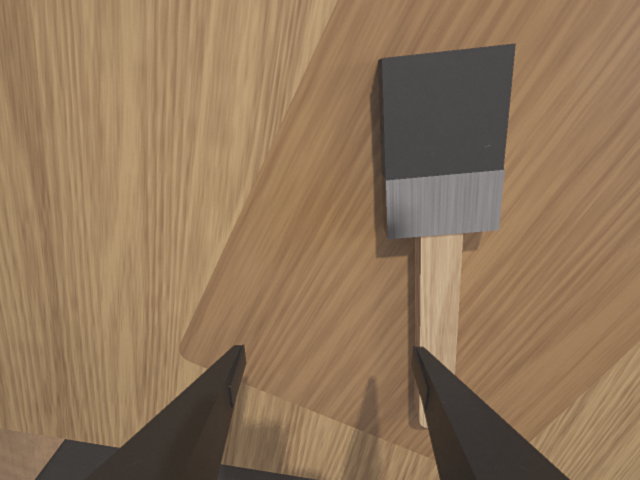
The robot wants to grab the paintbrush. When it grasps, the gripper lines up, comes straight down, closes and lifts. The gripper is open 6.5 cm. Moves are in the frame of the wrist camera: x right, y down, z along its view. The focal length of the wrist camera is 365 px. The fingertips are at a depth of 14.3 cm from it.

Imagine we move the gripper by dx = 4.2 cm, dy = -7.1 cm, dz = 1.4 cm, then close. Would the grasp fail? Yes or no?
No

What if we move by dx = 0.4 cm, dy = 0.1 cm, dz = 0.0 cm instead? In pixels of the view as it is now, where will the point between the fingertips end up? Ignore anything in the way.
[337, 356]

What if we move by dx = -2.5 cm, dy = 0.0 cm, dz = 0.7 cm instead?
[267, 349]
